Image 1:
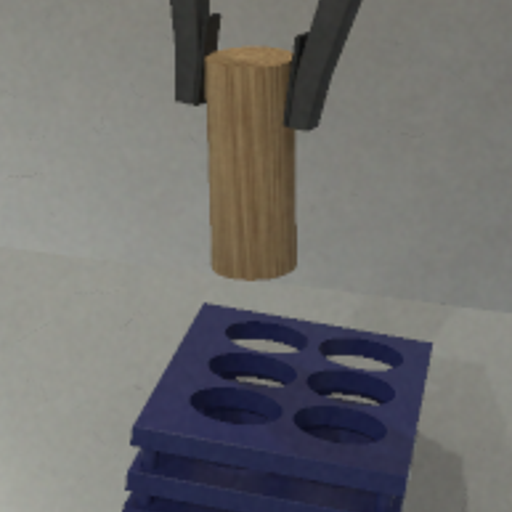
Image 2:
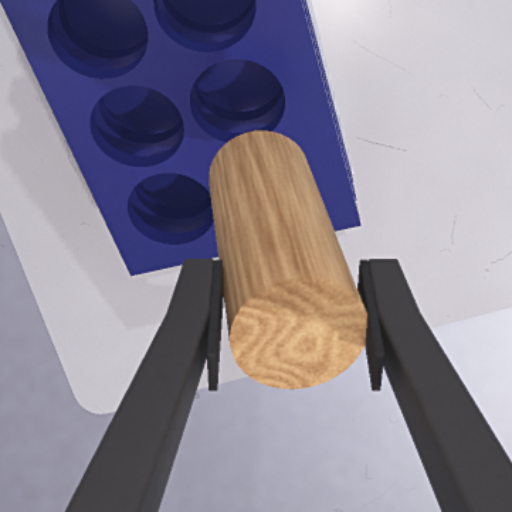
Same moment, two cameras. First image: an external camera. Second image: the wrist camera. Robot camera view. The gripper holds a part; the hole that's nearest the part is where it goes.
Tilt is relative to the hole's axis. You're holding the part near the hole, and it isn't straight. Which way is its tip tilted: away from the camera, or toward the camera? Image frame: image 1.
away
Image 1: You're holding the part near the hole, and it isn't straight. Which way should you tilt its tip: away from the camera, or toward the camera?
toward
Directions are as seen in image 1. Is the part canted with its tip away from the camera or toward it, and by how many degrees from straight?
Tip away from the camera, 2°
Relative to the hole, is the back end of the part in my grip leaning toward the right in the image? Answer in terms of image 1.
No
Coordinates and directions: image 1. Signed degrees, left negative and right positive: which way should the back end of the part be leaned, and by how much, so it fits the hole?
+9°
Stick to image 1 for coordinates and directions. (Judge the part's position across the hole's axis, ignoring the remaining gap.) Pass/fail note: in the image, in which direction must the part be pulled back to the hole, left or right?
Right
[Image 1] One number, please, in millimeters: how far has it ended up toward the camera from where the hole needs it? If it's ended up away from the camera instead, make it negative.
-7.7 mm
